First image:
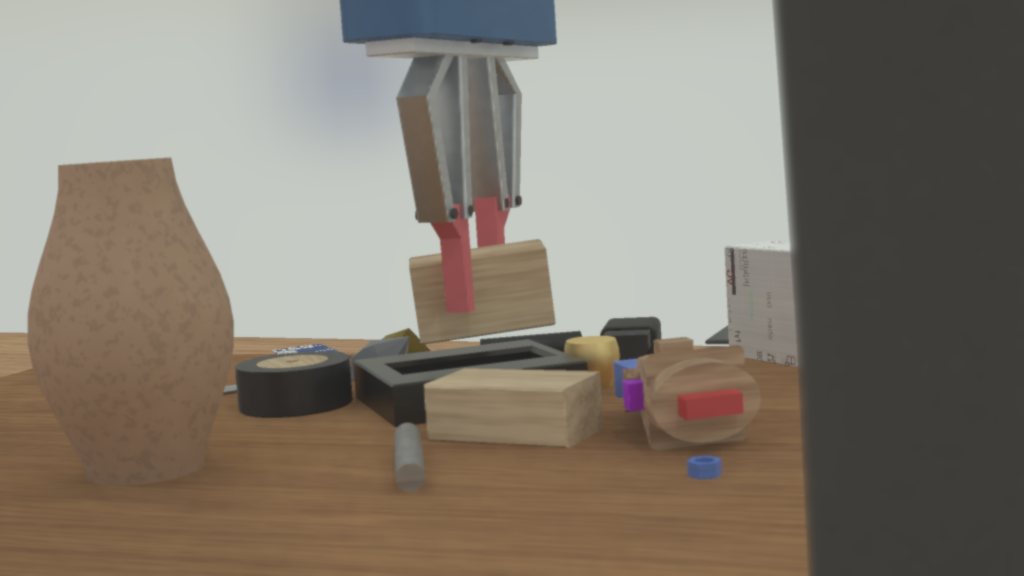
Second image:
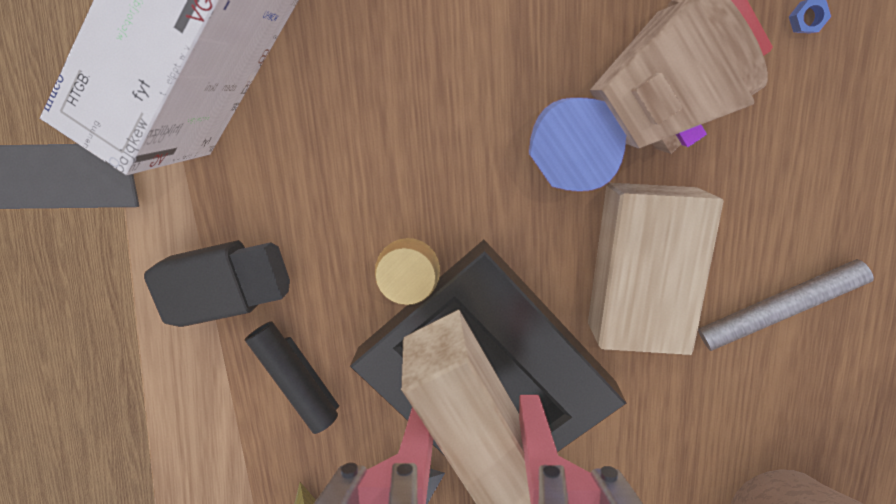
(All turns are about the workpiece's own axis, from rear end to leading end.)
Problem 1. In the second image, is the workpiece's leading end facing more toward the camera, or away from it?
away
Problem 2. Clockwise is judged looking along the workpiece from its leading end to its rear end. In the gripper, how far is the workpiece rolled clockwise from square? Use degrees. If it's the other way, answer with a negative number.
+26
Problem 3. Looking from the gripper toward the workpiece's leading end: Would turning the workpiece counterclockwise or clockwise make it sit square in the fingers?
clockwise
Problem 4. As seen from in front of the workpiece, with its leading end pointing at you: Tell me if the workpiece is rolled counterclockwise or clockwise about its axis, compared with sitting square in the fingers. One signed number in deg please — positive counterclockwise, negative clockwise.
-26
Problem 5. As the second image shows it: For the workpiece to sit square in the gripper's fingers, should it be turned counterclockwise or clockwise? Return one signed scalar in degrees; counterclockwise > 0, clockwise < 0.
-26
